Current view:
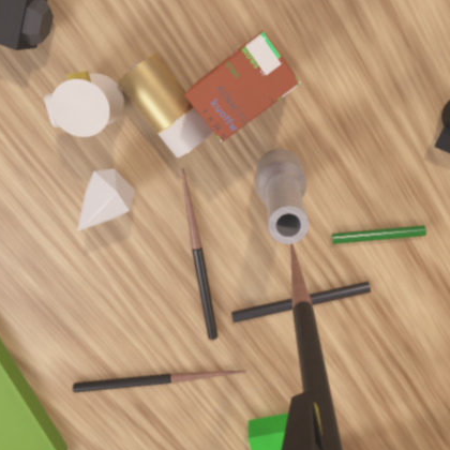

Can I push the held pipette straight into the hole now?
Yes. It's lined up and straight, so push it straight in.
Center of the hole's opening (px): [288, 225]
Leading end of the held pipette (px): [291, 245]
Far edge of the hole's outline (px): [290, 236]
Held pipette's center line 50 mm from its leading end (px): [302, 309]
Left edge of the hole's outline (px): [276, 227]
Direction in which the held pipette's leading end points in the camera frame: [-0.06, -0.34, 0.94]
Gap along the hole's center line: 22 mm
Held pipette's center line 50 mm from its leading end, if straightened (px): [302, 309]
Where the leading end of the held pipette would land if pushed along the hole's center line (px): [288, 225]
